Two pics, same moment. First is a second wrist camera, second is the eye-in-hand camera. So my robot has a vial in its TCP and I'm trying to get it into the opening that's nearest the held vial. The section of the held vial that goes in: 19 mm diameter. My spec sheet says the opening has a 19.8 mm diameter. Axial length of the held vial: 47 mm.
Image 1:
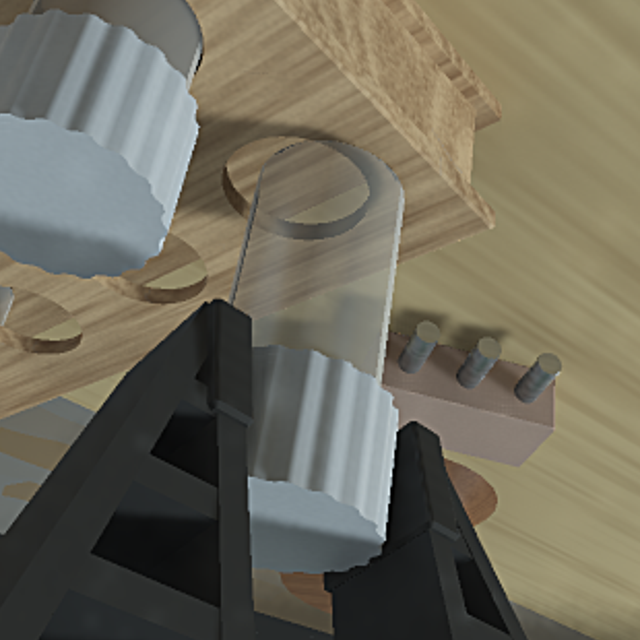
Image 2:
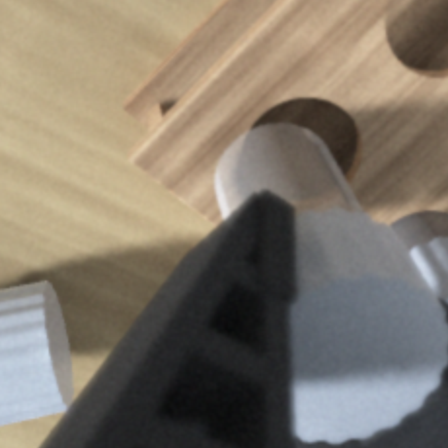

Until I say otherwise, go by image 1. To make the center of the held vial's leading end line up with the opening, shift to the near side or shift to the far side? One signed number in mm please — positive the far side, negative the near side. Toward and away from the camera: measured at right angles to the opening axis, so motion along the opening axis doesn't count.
3.0
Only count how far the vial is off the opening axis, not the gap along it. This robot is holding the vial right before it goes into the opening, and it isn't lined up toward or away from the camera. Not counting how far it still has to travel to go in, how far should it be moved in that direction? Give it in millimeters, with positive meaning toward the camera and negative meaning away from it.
-3.0 mm
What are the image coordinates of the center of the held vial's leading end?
(331, 188)
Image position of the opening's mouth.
(295, 191)
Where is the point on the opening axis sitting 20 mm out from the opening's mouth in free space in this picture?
(269, 314)
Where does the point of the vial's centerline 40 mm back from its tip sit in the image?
(279, 466)
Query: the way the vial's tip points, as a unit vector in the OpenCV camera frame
[0.15, -0.81, 0.56]
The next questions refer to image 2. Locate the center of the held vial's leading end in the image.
(274, 176)
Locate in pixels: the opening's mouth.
(302, 155)
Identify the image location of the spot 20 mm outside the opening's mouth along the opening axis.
(333, 216)
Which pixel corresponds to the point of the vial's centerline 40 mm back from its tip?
(336, 325)
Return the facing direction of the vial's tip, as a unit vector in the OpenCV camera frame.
[-0.26, -0.48, 0.84]
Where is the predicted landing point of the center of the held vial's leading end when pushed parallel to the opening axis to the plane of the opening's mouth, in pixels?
(273, 173)
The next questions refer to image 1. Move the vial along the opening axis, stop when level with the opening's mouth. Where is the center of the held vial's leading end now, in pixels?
(332, 183)
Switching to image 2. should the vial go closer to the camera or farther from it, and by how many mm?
closer to the camera, 0.7 mm
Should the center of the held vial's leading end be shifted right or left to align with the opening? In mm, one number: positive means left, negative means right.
-5.4
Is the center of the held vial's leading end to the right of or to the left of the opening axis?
Left
